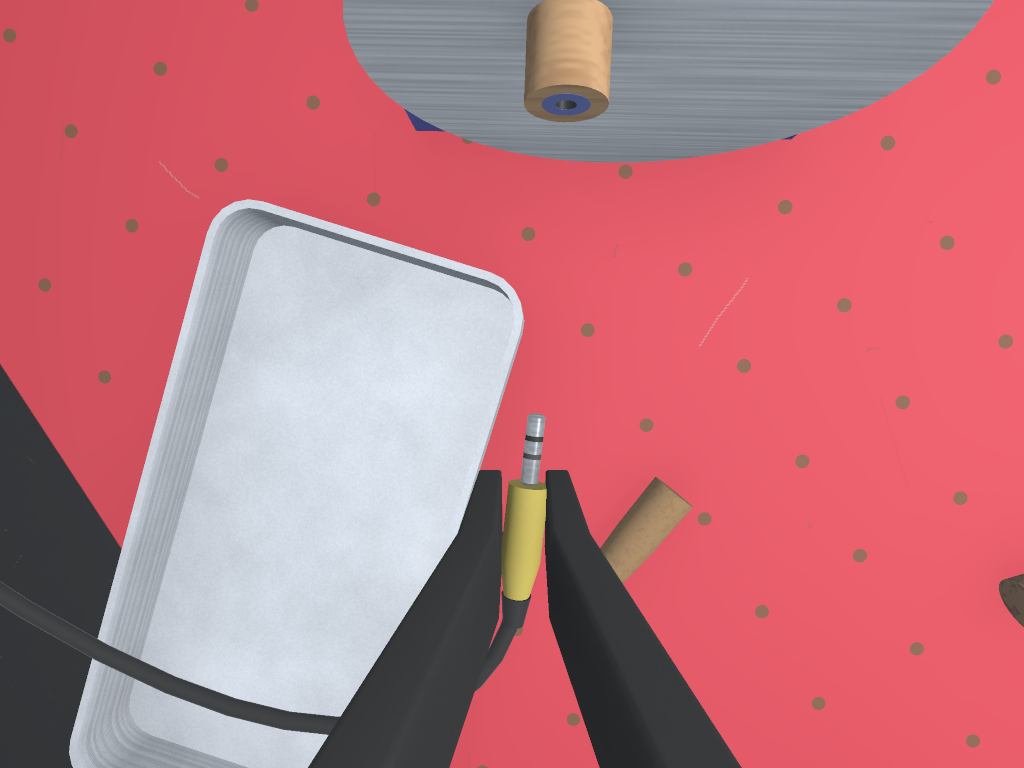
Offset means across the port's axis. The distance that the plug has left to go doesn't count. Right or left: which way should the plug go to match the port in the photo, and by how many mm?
Right, 3.1 mm
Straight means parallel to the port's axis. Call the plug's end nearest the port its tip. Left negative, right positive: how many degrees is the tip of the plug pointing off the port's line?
4°
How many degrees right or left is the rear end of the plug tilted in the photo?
4° left.
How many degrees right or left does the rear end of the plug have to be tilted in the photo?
4° right.
